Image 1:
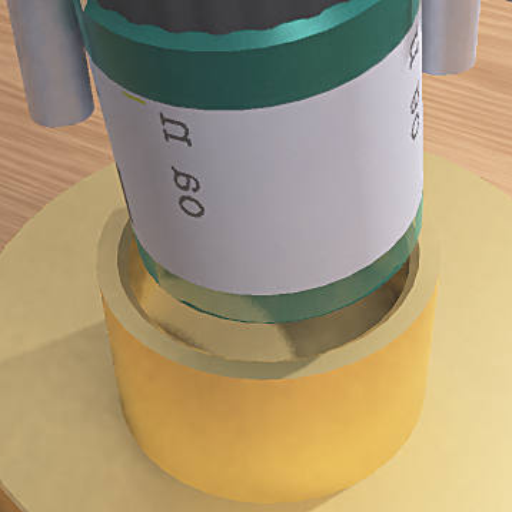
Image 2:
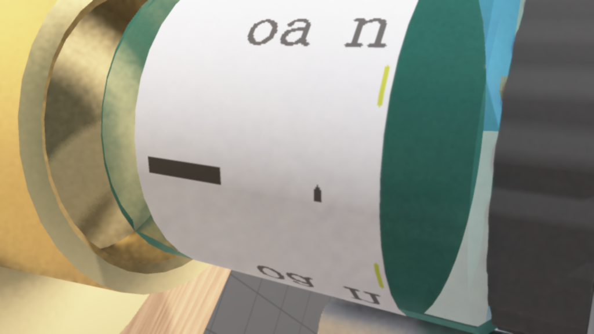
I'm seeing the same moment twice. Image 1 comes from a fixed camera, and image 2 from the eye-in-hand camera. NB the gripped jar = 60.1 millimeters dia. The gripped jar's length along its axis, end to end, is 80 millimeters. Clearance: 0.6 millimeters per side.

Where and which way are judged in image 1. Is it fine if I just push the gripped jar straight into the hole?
No. Tilt the gripped jar's tail end 4.7° right, pivoting on its leading end. Move the gripped jar 2.5 mm left and 1.1 mm away from the camera. Then slide it straight in.
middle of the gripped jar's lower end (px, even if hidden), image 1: [279, 222]
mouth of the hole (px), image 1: [267, 248]
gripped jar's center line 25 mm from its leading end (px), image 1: [266, 130]
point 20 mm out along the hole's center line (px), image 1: [265, 177]
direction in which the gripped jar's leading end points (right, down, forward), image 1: [0.11, 0.64, 0.76]
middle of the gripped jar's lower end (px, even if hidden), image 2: [202, 119]
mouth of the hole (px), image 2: [169, 129]
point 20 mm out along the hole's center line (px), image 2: [240, 130]
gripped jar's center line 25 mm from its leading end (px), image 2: [299, 130]
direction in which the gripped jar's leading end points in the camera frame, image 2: [-0.86, -0.12, 0.49]
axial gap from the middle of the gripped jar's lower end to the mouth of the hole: 8.6 mm
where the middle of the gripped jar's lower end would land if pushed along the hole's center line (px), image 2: [173, 120]
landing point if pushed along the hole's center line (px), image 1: [279, 251]
